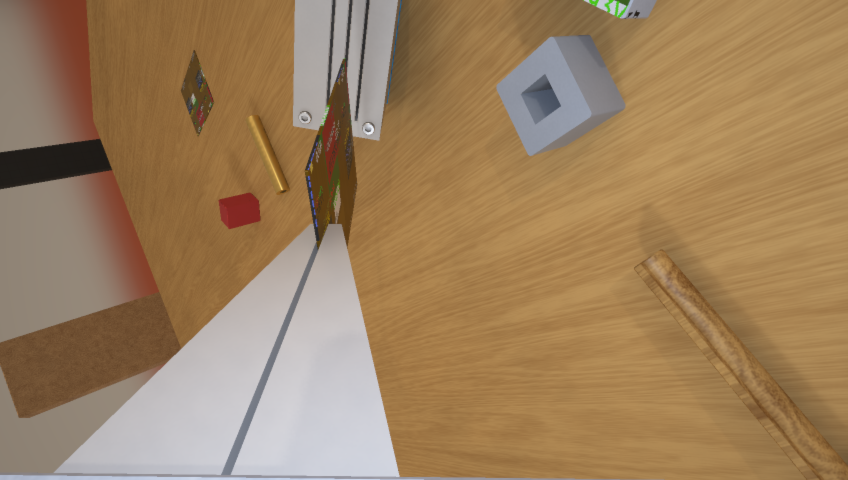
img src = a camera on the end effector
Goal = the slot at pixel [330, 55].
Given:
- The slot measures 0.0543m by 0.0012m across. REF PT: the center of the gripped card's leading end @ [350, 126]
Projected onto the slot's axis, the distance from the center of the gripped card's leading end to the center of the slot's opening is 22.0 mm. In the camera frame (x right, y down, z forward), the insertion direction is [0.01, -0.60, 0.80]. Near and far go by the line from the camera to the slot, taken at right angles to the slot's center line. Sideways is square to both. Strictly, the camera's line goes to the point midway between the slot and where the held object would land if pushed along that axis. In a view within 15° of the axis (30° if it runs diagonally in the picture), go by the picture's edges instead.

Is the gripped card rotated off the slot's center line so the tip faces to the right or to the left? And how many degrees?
2 deg left

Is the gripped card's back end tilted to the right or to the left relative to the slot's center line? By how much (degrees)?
2 deg right

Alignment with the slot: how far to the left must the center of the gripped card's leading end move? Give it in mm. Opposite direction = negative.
18

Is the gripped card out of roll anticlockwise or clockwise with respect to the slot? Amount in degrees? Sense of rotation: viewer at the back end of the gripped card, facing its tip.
10 deg anticlockwise

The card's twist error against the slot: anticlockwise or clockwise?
The twist error is anticlockwise.

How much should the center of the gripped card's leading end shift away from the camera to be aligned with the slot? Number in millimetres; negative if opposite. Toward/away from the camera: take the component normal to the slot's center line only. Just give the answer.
-15

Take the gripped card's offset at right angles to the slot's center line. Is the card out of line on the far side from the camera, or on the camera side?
On the far side from the camera, 15 mm.

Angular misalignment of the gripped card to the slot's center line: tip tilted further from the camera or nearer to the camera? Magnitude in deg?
1 deg further

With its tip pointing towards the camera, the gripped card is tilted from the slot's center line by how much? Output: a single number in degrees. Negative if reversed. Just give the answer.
-1

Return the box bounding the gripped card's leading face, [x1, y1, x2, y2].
[343, 62, 357, 181]

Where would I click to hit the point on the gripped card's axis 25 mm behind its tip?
[344, 155]

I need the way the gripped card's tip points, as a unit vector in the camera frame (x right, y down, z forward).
[-0.03, -0.60, 0.80]

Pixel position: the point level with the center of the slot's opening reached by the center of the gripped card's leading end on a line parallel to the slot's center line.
[357, 105]

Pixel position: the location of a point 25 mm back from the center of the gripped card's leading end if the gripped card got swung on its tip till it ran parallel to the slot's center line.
[341, 155]
